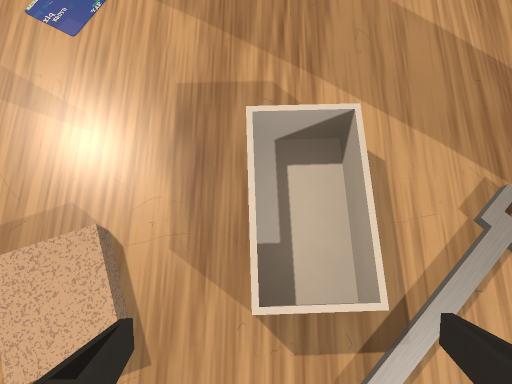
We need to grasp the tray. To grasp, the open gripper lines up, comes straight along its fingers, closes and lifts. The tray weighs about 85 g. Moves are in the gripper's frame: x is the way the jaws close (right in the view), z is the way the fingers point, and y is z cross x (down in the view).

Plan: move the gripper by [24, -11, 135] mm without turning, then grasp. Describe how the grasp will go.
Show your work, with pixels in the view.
Open fingertips: [236, 209] and [369, 207]
Their height above the table: 20 mm
Way in: clear.
The fingers overlap it by 30 mm from their tips.
Width at the pads: 74 mm
Once gripped, the pads press on it head-on.
Weight: about 85 g
Center of mass: [304, 210]
The pads can hold that.
Answer: It's held firmly, and lifts cleanly.
